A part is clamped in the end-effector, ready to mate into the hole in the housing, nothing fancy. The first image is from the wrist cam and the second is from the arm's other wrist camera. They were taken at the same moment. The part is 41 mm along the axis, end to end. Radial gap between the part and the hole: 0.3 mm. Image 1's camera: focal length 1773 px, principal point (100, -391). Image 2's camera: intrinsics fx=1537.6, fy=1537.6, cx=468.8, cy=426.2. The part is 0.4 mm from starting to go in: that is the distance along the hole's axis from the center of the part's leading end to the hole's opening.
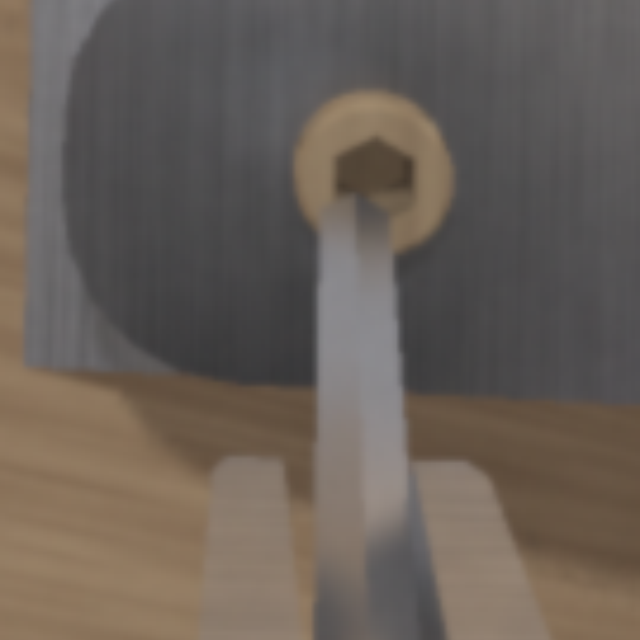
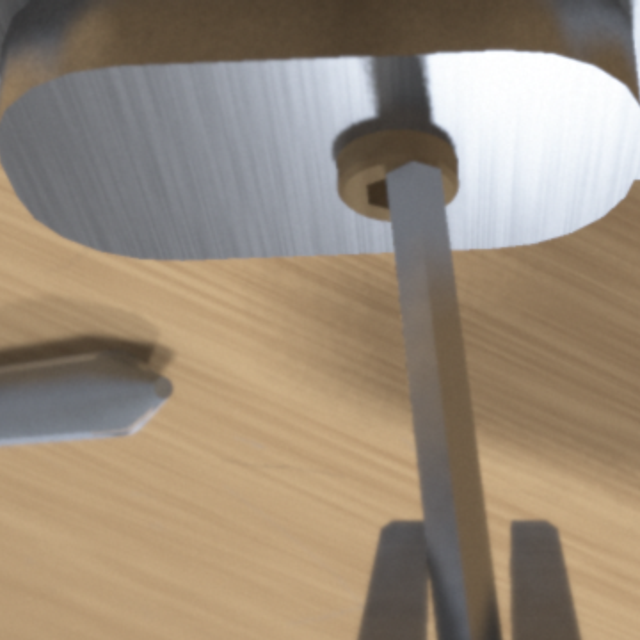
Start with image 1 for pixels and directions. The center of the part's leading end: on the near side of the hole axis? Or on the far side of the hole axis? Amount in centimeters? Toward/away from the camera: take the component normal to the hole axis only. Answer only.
Far side, 0.2 cm
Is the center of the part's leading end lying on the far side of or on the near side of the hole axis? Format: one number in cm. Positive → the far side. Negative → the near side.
+0.2
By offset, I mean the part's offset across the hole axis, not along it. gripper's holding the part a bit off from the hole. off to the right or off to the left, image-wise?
to the left
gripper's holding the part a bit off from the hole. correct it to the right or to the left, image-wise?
to the right
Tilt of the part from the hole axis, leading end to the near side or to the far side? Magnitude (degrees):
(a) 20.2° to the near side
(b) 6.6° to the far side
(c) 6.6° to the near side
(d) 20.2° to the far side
c
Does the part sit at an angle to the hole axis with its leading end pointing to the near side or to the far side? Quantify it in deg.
Near side, 6.6°
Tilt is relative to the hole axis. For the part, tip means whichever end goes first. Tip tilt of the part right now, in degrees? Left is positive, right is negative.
-5.3°
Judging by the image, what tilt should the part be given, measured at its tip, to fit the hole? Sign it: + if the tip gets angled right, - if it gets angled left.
-5.3°
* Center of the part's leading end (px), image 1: (354, 227)
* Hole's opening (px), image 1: (374, 181)
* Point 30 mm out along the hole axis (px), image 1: (448, 443)
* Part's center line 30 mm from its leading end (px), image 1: (364, 621)
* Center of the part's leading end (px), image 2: (413, 179)
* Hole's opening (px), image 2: (398, 193)
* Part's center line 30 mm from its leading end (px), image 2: (463, 595)
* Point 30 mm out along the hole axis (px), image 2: (415, 628)
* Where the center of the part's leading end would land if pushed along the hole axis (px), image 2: (413, 174)
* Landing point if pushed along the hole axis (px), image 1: (353, 224)
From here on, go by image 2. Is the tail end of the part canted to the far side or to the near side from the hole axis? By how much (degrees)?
Near side, 7.8°
